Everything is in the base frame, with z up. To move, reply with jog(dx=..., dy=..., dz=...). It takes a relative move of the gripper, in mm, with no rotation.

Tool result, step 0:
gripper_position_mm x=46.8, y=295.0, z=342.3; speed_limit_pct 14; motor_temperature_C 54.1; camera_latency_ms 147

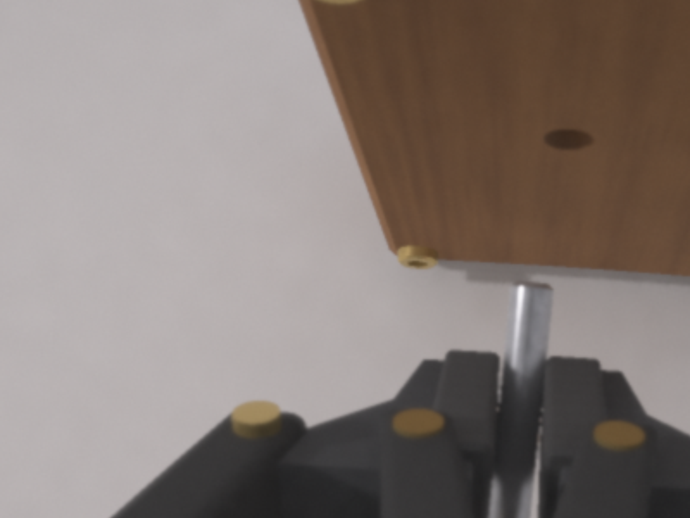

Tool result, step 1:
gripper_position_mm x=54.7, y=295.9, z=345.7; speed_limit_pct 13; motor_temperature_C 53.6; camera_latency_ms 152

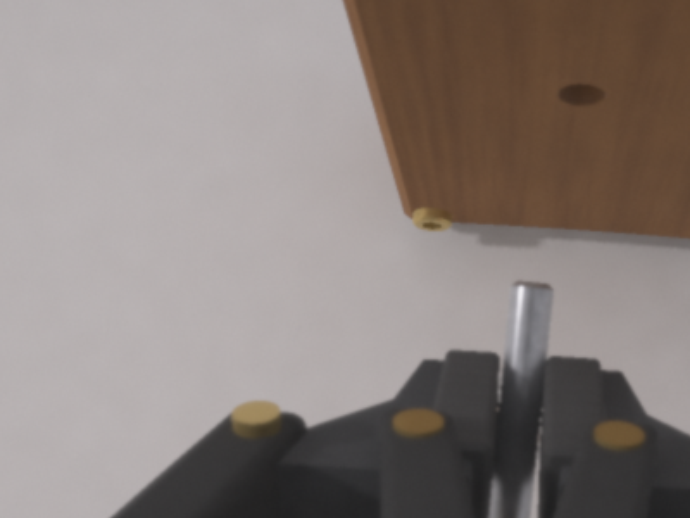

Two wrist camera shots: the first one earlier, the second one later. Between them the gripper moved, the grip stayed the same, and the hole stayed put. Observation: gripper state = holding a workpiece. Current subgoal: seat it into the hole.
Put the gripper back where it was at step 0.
jog(dx=-7.9, dy=-0.9, dz=-3.4)
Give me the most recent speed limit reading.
13%
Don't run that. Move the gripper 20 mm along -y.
jog(dx=0.0, dy=-20.0, dz=0.0)
